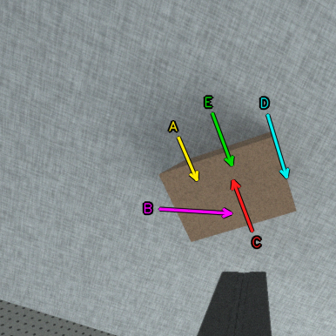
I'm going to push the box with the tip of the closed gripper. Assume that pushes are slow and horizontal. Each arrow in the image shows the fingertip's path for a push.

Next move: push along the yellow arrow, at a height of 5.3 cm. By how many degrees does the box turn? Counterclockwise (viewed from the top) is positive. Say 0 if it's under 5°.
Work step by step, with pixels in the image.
The push goes from (178, 137) to (196, 179).
In the image, it goes mostly down.
The center of mass is at (234, 183). Projected to the push's height, it's at (231, 188).
The push's line passes left of the center of mass.
Pushing down, left of the center of mass, turns it counterclockwise.
Answer: 19
